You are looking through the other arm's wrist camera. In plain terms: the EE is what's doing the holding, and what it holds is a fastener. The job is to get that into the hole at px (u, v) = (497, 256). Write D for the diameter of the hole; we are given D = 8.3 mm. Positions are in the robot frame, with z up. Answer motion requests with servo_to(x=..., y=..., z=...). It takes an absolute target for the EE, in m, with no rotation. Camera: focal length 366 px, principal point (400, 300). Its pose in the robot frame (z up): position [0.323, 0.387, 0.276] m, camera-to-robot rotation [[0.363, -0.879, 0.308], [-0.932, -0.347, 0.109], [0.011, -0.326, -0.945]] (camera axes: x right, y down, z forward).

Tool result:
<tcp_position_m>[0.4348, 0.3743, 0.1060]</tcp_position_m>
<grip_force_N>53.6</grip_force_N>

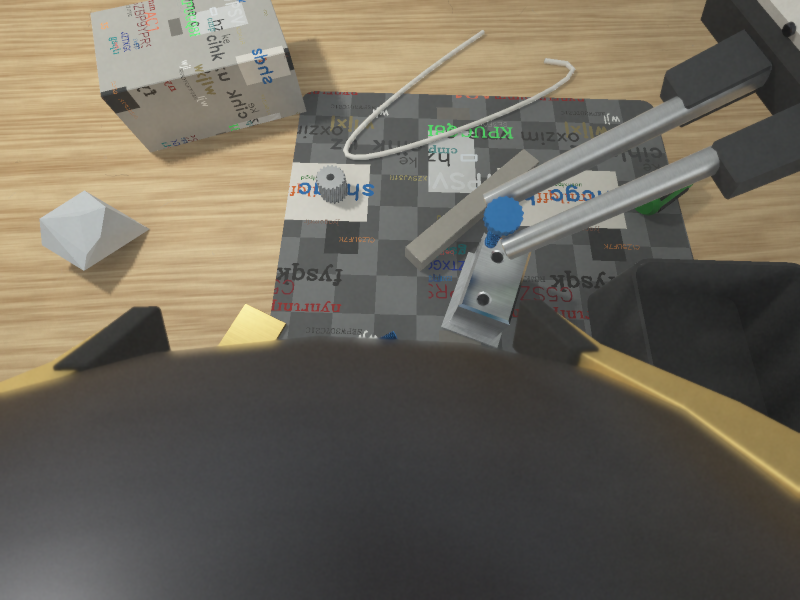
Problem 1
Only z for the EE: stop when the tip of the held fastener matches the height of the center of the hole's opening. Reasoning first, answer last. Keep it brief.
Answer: Now at [0.4348, 0.3743, 0.1060]
Move by [0.0000, 0.0000, -0.0277]
x: 0.4348 + 0.0000 = 0.4348
y: 0.3743 + 0.0000 = 0.3743
z: 0.1060 - 0.0277 = 0.0783
Final answer: servo_to(x=0.4348, y=0.3743, z=0.0783)

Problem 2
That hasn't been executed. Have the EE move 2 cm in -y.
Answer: servo_to(x=0.4348, y=0.3543, z=0.1060)

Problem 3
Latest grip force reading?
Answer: 53.6 N
